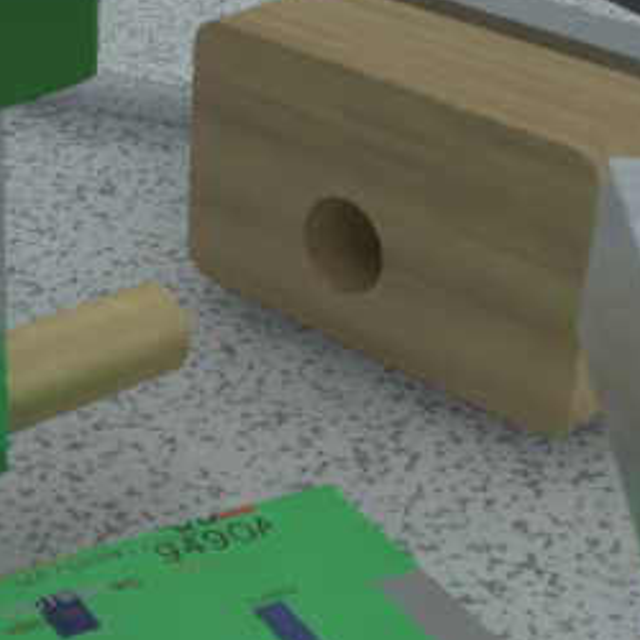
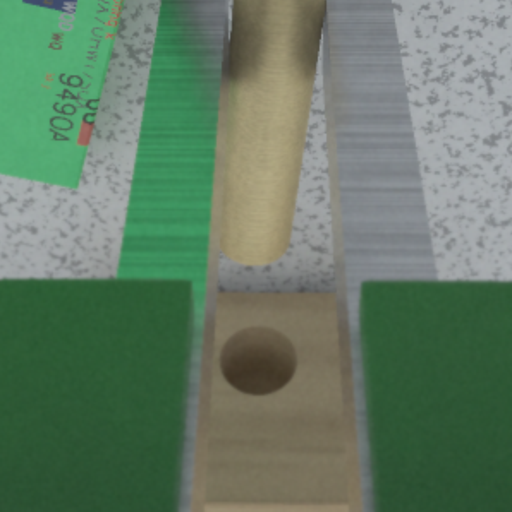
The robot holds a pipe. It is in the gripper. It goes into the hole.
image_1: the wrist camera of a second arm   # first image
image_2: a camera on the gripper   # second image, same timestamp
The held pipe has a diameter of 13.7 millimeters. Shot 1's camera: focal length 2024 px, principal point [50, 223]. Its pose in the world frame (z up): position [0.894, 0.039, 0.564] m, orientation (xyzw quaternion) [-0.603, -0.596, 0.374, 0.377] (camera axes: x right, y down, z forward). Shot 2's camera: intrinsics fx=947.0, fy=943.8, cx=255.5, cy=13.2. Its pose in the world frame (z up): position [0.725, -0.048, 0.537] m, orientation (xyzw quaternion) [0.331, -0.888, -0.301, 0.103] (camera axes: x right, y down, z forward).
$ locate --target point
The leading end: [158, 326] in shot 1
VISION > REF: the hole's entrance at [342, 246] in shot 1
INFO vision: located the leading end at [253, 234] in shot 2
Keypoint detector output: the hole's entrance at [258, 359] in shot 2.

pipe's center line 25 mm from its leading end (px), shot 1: [18, 378]
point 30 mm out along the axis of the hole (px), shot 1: [208, 306]
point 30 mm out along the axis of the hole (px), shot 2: [256, 268]
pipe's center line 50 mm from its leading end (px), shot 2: [277, 18]
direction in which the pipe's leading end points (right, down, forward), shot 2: [-0.08, 0.79, 0.61]
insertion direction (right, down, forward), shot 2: [0.01, 0.80, 0.60]
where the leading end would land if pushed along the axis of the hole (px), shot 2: [256, 363]
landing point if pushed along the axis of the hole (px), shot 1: [344, 242]

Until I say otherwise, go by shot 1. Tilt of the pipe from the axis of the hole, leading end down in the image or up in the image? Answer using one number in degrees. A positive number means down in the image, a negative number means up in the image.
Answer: 3

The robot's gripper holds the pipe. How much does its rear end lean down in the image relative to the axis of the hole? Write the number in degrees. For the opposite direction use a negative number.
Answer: -3

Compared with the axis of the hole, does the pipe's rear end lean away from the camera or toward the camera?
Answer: away

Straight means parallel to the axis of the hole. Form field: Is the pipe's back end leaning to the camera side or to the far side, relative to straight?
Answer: The back end leans 4° to the far side.

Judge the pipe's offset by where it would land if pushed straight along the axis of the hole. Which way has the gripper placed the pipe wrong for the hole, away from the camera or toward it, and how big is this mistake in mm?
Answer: Toward the camera, 1 mm.

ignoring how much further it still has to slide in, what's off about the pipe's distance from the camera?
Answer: it's too close
